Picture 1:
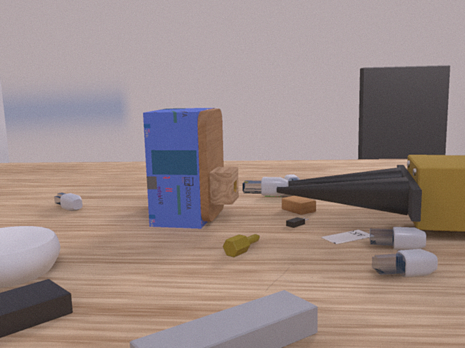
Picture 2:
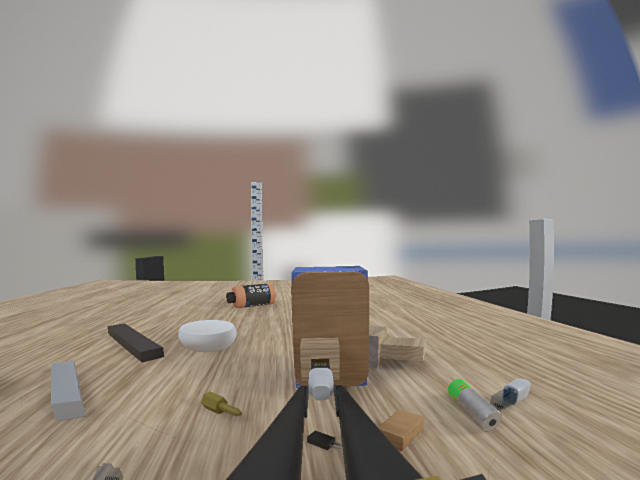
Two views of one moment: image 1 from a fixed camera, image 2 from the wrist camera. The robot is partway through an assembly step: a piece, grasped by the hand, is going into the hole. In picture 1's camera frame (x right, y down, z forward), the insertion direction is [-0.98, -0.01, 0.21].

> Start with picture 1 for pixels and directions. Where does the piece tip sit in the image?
(243,185)
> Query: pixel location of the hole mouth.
(235,185)
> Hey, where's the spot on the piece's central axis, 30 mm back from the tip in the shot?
(281,186)
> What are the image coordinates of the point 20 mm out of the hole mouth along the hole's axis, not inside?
(260,185)
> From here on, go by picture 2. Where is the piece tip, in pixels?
(320,367)
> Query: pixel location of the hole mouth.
(320,363)
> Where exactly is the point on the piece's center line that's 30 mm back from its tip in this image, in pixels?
(321,389)
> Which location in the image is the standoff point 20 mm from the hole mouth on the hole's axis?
(320,376)
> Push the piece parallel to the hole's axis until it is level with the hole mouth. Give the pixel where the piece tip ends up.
(320,363)
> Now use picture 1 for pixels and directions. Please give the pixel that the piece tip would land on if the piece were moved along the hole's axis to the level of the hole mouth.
(235,185)
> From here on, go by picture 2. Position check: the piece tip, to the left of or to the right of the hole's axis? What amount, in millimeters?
Right, 0.2 mm
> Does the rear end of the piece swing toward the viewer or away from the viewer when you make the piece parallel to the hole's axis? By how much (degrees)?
0°
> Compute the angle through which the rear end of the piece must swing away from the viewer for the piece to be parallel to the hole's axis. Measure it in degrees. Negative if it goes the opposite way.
0
